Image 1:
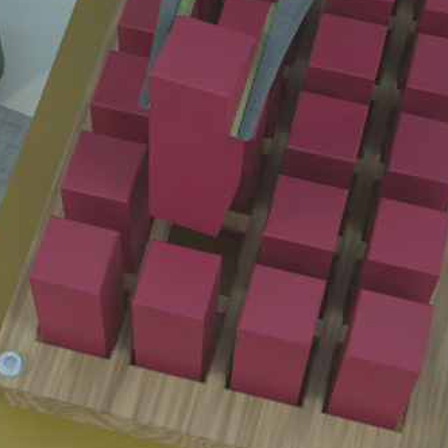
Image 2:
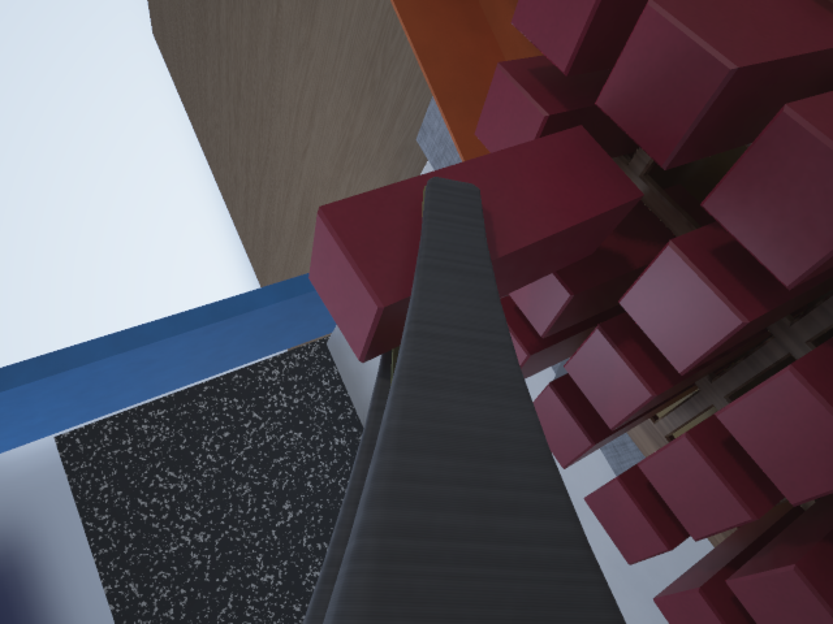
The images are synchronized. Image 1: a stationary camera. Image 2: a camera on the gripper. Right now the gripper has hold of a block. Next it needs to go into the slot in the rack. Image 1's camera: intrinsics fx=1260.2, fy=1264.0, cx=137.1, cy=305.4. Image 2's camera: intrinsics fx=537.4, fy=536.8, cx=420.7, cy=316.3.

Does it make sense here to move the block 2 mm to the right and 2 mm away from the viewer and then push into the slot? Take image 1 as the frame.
No. Swing the block's back end 4° toward the viewer, pivoting on its leading end. Turn it 6° anticlockwise, as seen from its back end. Then make that move, and slide it straight in.
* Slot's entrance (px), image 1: [200, 254]
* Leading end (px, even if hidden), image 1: [194, 199]
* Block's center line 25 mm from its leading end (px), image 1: [198, 135]
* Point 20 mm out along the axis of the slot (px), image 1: [202, 215]
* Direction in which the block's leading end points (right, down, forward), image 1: [0.01, 0.49, 0.87]
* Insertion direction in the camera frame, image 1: [0.02, 0.43, 0.90]
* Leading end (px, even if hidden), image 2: [588, 191]
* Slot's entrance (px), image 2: [696, 171]
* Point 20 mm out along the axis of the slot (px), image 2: [631, 192]
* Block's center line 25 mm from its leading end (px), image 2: [485, 232]
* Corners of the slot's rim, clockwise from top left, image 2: [692, 102], [765, 165], [701, 235], [641, 176]
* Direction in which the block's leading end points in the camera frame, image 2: [0.81, -0.37, 0.45]
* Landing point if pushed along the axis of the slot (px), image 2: [694, 158]
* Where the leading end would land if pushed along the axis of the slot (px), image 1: [192, 259]
